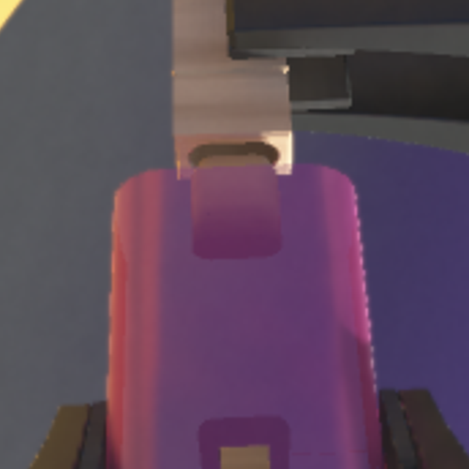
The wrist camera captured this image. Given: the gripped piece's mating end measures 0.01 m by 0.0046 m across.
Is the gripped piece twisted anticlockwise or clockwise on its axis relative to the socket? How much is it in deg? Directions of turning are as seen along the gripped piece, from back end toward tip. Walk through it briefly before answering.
Across its tip, its midline runs from [199, 166] to [268, 163]
Matched to the socket, that would run from [199, 166] to [268, 163]
So it's rolled about 0°
Answer: 0°
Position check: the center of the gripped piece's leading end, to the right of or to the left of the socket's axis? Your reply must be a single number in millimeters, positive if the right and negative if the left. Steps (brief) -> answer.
Tip at [234, 165], socket at [233, 157]
Gap along the axis ≈ 1.1 mm
Pushed straight in, it lands at [233, 157]
Its miss has a component of 0.0 px to the left
Scale that way ≈ 8.59 px/mm
Offset = 0.0 / 8.59 = 0.0 mm
Answer: 0.0
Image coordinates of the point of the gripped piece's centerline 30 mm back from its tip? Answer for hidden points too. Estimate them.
[242, 397]
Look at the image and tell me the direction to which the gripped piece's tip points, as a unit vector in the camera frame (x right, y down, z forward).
[-0.06, -0.80, 0.59]
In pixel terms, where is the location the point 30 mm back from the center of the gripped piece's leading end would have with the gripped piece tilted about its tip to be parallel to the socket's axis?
[242, 397]
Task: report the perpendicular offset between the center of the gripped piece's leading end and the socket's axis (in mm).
0.0 mm
